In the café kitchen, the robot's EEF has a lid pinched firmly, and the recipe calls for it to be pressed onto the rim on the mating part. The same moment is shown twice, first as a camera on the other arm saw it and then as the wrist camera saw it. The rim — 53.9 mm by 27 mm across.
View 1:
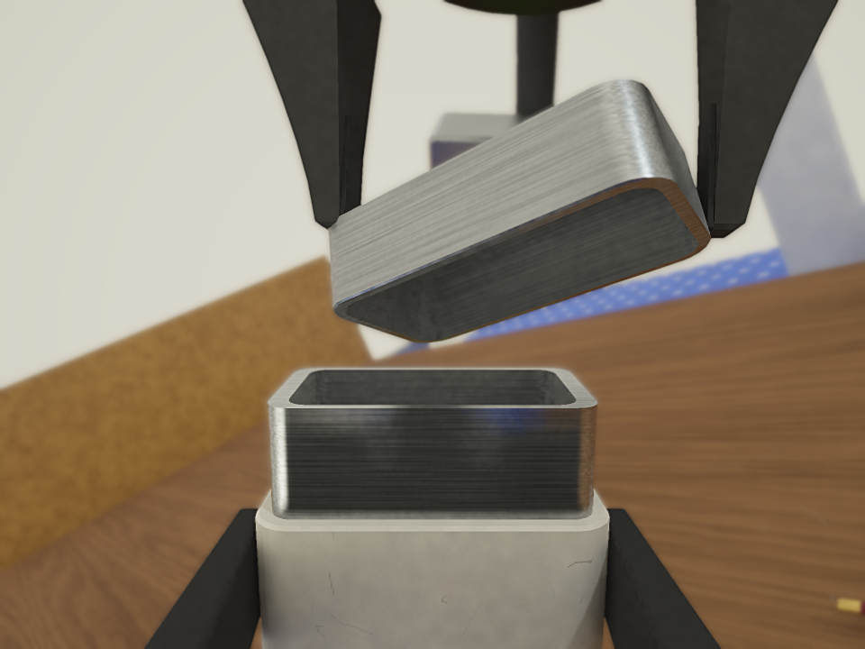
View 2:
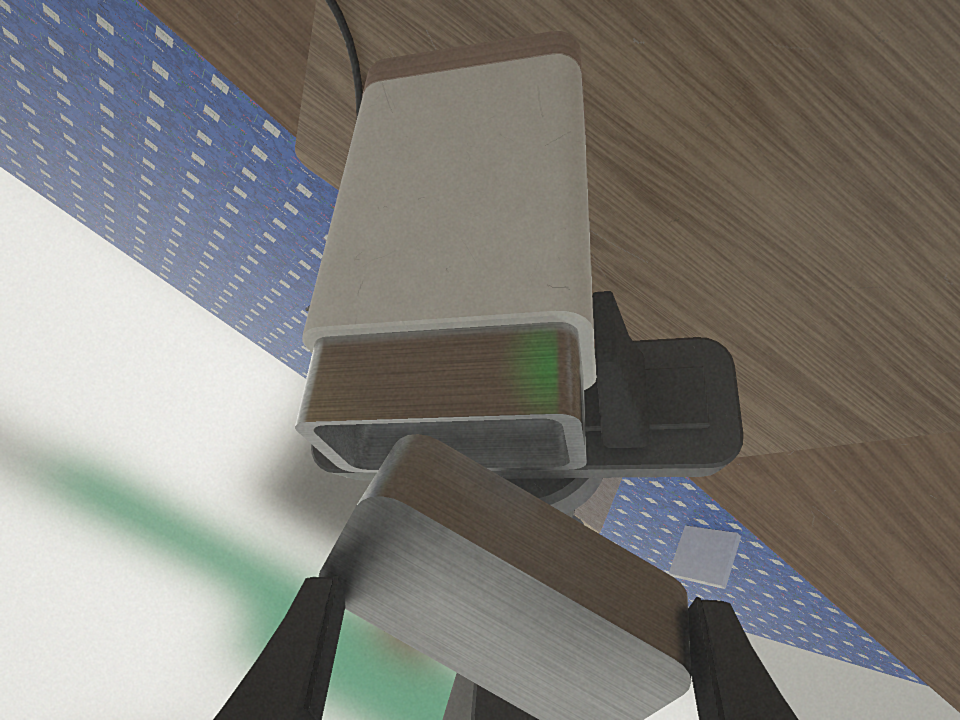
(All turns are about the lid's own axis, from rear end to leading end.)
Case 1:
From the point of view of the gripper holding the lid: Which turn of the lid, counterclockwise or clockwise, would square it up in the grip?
Counterclockwise
